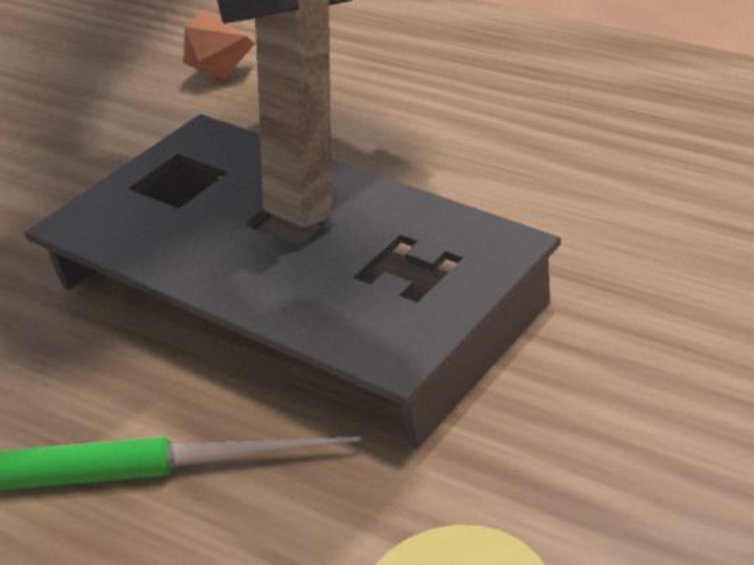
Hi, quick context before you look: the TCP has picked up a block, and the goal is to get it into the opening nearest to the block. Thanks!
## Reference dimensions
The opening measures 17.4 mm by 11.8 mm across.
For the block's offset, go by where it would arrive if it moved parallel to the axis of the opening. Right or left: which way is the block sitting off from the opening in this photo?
right
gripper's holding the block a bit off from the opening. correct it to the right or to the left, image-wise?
to the left
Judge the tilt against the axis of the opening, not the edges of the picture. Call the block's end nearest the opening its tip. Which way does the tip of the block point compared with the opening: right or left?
Left
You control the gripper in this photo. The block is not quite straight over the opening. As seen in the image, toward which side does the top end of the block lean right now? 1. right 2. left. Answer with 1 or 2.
1
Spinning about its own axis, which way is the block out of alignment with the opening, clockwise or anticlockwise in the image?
It's out clockwise.
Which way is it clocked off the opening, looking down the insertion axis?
Clockwise
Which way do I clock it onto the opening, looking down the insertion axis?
Counterclockwise
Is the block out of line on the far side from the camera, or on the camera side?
On the camera side, 3 mm.
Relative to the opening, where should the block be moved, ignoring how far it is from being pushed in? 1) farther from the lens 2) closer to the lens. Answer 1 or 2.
1
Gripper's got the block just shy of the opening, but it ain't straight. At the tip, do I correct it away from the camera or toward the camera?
Away
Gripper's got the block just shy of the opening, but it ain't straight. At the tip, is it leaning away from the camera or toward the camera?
Toward
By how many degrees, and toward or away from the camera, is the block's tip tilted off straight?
13 degrees, toward the camera.
